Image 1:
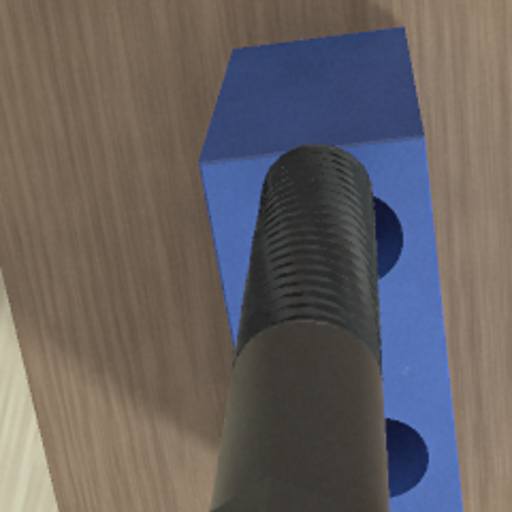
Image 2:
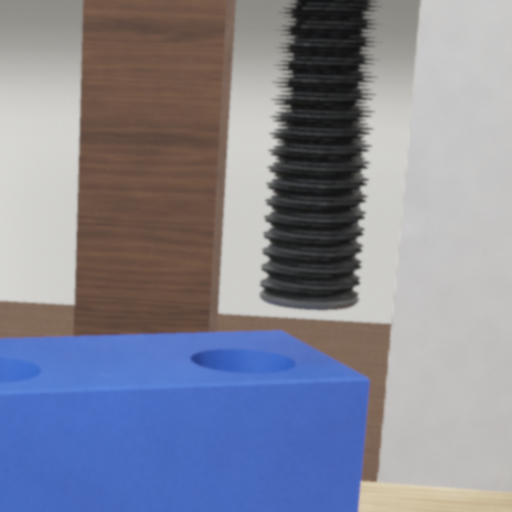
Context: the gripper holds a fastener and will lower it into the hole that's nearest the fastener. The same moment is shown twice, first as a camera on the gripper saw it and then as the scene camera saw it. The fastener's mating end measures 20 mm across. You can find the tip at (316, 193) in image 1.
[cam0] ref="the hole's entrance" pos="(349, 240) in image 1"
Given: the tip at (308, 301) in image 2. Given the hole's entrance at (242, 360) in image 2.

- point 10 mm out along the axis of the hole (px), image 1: (349, 263)
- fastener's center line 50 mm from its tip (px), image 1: (309, 334)
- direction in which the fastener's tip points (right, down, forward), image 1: [0.03, -0.42, 0.91]
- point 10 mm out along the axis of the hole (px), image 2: (246, 309)
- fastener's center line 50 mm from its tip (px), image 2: (327, 37)
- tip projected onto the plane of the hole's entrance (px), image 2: (304, 353)
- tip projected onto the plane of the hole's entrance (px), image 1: (318, 171)
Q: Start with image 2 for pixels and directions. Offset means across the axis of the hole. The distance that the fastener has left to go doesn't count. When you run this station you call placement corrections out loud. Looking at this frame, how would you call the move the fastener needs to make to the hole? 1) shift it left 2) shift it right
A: 1
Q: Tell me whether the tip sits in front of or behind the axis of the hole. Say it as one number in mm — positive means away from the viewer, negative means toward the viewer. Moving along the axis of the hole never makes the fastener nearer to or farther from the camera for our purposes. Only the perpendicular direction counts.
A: 9.5
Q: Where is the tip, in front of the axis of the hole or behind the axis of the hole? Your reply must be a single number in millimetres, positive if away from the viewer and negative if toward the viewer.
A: 9.5
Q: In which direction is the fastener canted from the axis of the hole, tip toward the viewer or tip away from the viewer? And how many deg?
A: 0 deg
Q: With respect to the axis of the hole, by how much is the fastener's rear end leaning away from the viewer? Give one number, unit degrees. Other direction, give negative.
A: 0
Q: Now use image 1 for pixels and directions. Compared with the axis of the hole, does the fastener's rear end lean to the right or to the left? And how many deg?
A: 0 deg
